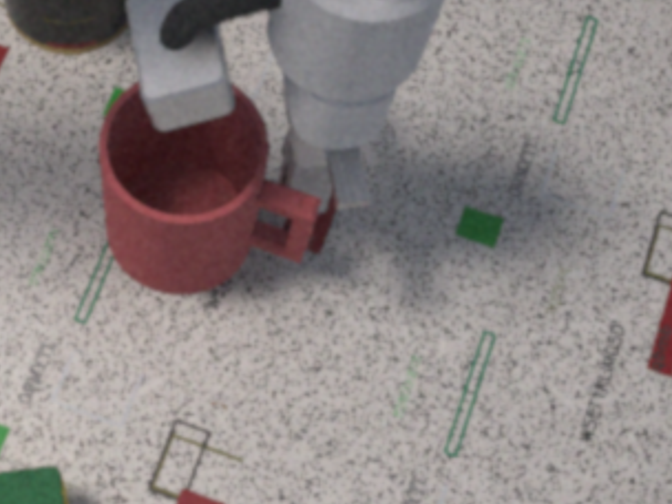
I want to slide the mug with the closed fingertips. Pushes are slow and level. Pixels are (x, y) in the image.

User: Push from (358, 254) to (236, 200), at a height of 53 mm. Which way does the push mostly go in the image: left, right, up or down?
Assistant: left

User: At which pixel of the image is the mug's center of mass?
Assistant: (192, 199)

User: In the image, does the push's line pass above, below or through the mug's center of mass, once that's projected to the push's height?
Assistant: Through it

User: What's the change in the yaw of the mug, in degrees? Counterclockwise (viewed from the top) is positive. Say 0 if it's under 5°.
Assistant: 0
